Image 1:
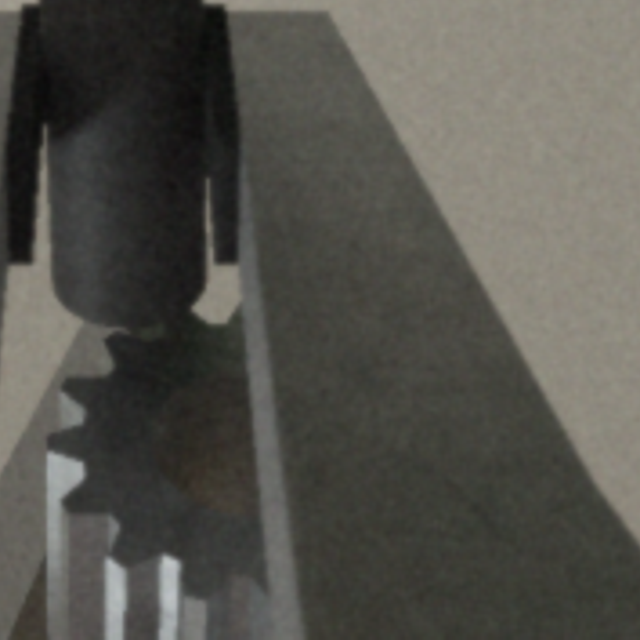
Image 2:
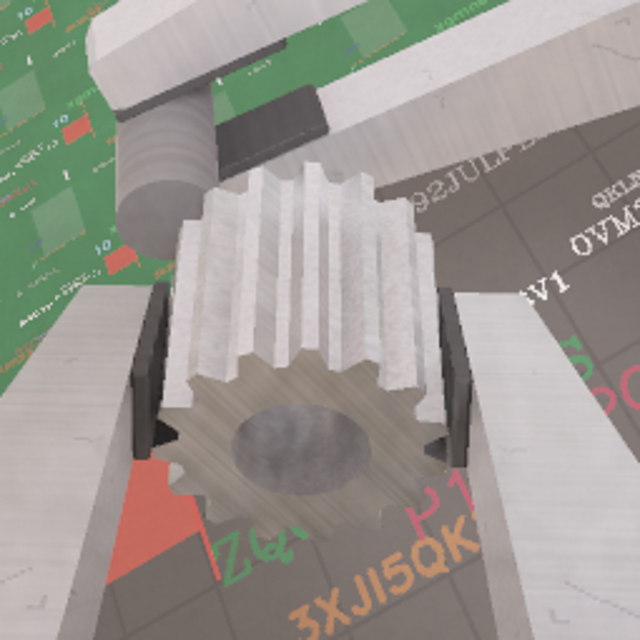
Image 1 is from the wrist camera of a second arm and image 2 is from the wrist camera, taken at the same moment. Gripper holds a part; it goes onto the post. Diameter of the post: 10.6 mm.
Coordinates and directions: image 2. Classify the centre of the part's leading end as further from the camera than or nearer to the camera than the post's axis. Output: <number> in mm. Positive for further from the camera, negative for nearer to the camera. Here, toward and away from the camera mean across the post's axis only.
3

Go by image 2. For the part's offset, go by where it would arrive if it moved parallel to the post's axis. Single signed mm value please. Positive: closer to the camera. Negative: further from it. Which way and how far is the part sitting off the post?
-3

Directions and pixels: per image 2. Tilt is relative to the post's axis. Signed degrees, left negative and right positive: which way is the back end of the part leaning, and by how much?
-6°

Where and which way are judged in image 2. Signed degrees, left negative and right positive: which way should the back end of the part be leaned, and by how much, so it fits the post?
+6°

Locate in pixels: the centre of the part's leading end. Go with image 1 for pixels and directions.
(246, 440)

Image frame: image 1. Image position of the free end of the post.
(129, 278)

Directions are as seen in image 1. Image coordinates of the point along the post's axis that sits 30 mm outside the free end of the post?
(139, 616)

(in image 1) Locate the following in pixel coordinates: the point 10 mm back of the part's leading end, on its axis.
(240, 550)

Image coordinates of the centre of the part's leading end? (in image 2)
(304, 261)

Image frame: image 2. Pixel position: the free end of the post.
(168, 220)

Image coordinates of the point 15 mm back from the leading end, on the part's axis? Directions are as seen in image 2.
(302, 375)

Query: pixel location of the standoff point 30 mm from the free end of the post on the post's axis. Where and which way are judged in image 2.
(176, 457)

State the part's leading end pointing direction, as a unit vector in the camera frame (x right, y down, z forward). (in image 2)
[0.03, -0.61, 0.79]

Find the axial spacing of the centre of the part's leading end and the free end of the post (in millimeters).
4

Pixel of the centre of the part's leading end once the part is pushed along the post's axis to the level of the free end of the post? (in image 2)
(300, 232)

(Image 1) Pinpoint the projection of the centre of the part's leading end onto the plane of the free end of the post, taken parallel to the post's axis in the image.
(245, 385)
